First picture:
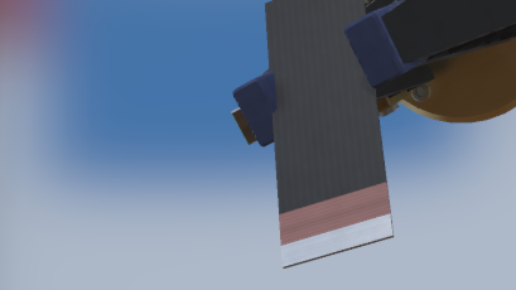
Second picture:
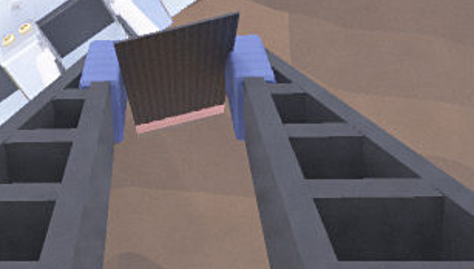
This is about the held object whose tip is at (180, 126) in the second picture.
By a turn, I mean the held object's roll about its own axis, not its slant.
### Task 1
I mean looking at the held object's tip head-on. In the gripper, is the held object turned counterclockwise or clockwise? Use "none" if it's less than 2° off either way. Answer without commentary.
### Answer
Clockwise

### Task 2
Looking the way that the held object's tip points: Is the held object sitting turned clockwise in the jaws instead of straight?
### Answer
No

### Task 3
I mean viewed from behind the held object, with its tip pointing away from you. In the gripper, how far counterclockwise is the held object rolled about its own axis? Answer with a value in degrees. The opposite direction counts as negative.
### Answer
+13

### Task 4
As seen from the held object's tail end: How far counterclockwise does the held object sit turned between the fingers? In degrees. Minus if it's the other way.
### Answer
+13
